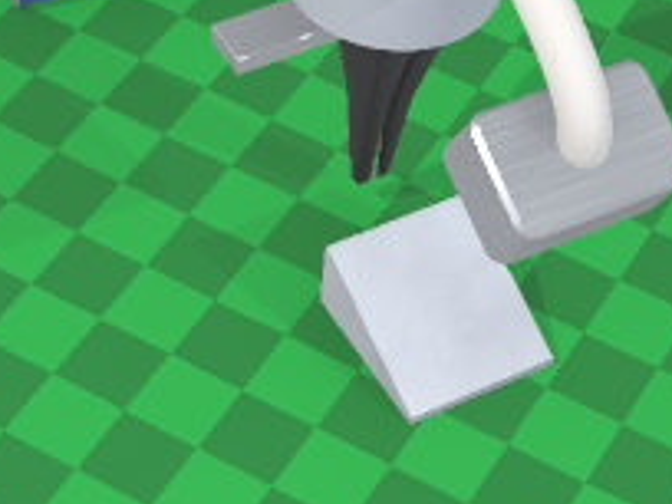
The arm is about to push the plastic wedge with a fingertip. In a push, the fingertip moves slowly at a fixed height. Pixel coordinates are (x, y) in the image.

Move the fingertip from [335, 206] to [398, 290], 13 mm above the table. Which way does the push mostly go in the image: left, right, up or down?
down

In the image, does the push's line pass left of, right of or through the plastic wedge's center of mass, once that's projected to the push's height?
Left of it

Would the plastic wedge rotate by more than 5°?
Yes
